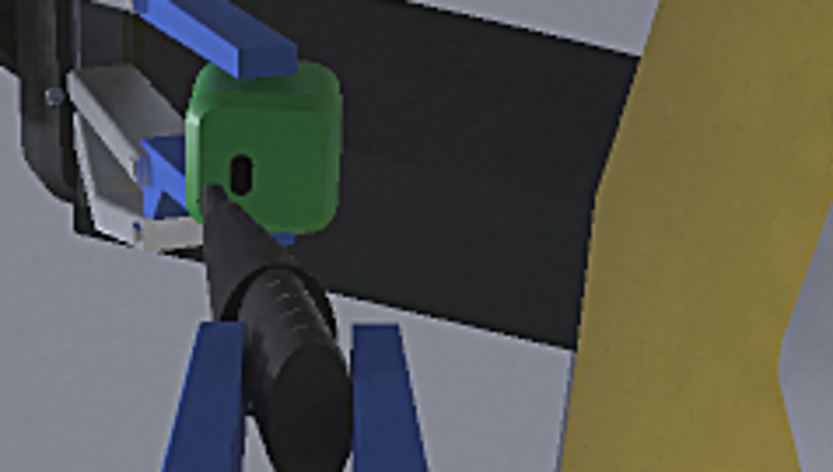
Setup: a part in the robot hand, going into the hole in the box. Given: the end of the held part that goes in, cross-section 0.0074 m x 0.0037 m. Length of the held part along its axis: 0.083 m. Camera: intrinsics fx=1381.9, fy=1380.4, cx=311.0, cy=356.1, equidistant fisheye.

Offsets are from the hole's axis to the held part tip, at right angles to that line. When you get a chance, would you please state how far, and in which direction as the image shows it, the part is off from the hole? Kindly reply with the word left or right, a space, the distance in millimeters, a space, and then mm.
left 3.9 mm
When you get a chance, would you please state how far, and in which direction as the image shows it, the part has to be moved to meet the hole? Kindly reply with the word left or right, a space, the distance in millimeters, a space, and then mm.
right 3.9 mm
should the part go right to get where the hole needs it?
yes
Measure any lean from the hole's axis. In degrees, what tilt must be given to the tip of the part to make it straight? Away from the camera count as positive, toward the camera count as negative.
-9°
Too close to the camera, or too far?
Too close.
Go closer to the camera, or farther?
Farther.
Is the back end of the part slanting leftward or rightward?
It slants rightward.
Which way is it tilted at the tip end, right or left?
left
